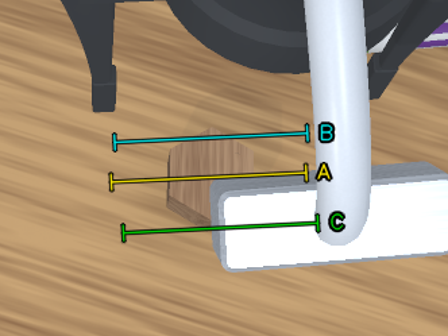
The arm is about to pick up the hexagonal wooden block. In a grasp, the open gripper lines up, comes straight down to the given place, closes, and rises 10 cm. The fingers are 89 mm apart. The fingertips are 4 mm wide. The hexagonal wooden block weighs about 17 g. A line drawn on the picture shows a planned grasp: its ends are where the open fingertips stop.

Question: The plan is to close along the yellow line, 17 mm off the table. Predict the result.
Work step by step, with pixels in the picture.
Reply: Open fingertips: (111, 182) and (306, 172)
Way in: clear.
The fingers overlap it by 6 mm from their tips.
Width at the pads: 37 mm
Once gripped, the pads press on it head-on.
Weight: about 17 g
Center of mass: (209, 179), 0 mm horizontally from the middle of where it's gripped
The pads can hold that.
Answer: It's held firmly, and lifts cleanly.
